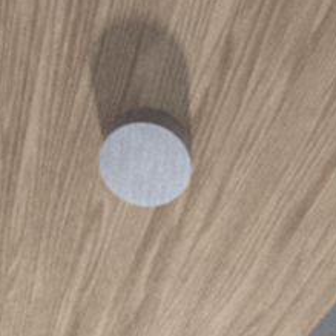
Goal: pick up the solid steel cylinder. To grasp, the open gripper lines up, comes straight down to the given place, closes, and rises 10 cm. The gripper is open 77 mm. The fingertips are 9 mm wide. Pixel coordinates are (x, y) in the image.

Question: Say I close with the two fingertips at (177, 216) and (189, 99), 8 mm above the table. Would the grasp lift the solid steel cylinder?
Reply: No
